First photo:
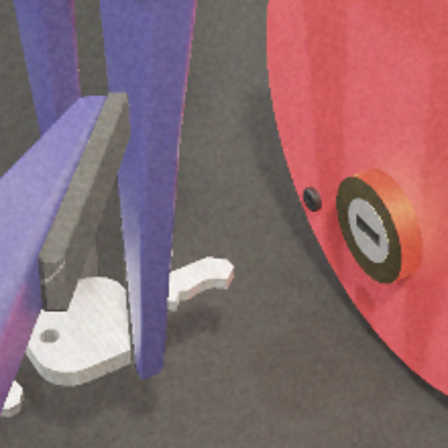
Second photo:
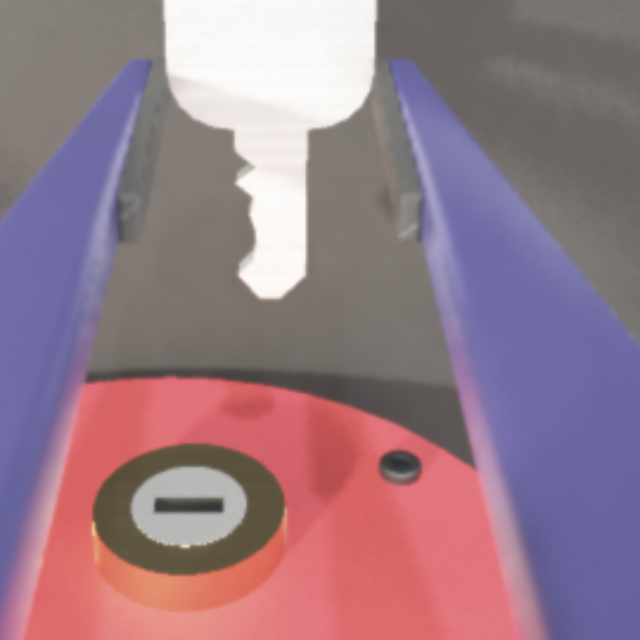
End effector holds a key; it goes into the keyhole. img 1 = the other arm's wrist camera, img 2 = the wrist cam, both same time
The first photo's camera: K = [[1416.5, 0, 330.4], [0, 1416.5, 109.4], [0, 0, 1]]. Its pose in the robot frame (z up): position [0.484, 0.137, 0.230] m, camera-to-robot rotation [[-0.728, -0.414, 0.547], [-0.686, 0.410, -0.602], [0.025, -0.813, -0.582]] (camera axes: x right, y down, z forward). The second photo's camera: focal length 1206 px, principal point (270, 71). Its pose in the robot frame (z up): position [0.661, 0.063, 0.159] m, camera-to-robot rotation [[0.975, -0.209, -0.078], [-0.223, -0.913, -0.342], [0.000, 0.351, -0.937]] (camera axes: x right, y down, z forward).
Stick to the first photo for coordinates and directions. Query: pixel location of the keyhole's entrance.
(368, 230)

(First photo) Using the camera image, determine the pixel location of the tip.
(230, 268)

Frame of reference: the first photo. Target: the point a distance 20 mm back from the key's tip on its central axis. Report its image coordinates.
(143, 304)

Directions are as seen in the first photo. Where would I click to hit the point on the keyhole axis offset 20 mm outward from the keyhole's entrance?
(286, 265)

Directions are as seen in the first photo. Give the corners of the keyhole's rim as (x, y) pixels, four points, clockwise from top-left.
(356, 213), (380, 236), (379, 247), (356, 224)

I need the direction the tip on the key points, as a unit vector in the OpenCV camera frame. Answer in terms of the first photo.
[0.83, -0.31, 0.46]

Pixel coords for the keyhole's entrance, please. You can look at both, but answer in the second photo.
(189, 504)

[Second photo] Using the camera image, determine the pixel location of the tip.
(270, 291)

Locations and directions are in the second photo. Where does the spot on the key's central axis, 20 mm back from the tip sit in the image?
(270, 137)

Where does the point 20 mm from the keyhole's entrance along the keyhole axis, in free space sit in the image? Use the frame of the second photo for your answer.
(185, 366)

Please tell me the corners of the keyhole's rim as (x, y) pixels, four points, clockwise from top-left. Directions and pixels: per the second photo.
(155, 496), (224, 496), (223, 513), (153, 513)

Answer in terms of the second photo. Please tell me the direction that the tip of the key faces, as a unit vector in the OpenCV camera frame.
[0.00, 0.94, 0.35]

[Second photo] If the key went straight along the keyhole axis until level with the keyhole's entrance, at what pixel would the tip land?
(270, 477)

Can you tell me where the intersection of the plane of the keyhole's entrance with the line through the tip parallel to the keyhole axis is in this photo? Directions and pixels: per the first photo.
(340, 222)

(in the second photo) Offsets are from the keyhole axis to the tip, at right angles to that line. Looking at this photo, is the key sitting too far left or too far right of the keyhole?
It's sitting too far right.

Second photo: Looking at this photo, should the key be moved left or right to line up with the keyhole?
It should be moved left.

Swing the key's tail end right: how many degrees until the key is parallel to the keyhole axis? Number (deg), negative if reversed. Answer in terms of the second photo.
0.0

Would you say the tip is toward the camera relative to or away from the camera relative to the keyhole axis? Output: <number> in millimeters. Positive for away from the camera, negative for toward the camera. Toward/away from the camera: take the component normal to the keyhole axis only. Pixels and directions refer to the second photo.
5

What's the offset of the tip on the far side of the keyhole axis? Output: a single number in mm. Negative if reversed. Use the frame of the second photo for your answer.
5
